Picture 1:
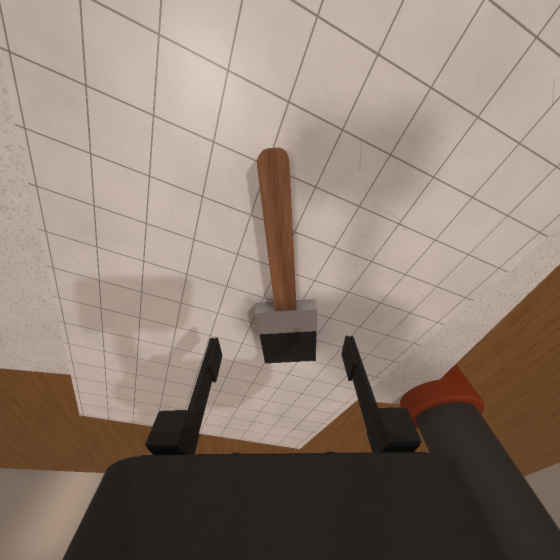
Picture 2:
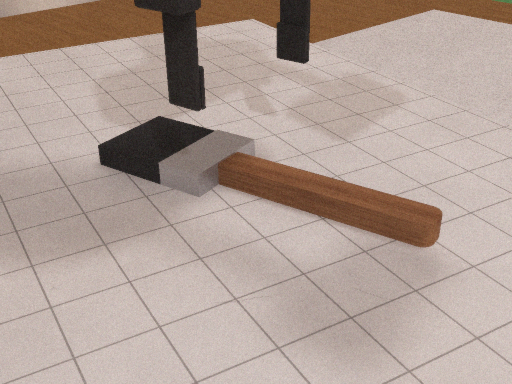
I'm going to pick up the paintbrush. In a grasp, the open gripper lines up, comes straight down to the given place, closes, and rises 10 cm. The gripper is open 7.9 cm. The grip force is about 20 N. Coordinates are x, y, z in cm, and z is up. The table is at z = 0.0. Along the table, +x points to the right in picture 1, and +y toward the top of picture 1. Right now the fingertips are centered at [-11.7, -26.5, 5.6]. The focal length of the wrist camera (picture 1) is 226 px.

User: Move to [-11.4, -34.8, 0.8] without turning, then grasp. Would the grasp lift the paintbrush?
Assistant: Yes

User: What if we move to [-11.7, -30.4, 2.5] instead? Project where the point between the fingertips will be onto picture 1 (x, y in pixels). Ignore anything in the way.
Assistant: [281, 346]

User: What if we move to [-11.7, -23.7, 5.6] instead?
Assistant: [281, 314]

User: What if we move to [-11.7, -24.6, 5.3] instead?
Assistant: [281, 322]

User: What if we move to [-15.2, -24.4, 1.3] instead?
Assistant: [233, 280]

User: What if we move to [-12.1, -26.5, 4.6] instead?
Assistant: [275, 334]

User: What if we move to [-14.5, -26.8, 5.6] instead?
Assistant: [239, 349]

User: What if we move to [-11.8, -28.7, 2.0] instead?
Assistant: [279, 328]
